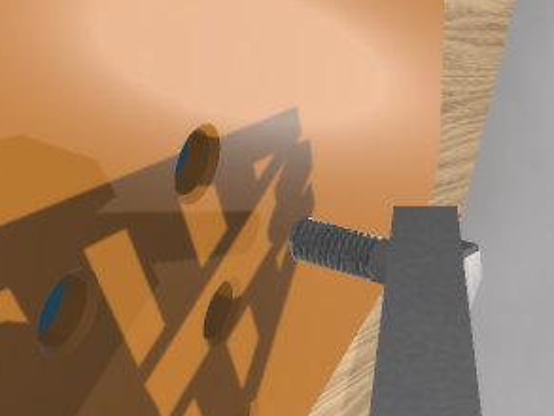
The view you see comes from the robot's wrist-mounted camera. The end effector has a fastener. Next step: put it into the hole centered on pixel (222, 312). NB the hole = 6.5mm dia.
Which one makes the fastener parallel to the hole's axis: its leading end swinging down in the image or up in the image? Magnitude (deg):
1.4° up
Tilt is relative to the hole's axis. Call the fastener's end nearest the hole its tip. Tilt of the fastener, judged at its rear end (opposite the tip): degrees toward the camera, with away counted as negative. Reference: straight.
6.6°
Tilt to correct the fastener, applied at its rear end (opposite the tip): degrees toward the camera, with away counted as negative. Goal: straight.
-6.6°
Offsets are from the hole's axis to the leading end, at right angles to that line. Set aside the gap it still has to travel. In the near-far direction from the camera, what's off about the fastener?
It's too far from the camera.
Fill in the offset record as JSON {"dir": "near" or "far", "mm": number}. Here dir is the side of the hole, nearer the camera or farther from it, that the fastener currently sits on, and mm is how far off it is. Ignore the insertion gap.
{"dir": "far", "mm": 5.9}
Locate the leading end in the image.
(299, 237)
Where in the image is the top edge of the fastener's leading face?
(306, 217)
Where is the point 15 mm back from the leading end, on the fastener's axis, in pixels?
(420, 271)
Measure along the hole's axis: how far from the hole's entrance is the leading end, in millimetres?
3.2 mm
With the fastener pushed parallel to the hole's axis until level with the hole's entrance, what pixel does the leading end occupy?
(274, 229)
